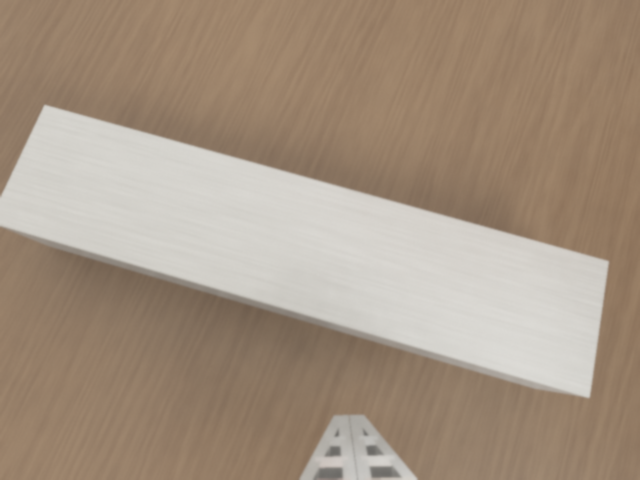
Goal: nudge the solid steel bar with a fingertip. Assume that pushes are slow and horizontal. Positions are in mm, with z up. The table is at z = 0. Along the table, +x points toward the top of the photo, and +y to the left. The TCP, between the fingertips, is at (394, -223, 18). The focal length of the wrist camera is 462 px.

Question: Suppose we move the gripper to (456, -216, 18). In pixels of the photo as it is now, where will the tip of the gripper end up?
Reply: (324, 216)

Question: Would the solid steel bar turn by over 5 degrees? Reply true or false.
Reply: true

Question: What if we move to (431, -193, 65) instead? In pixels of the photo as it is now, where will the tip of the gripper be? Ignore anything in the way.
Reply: (216, 268)
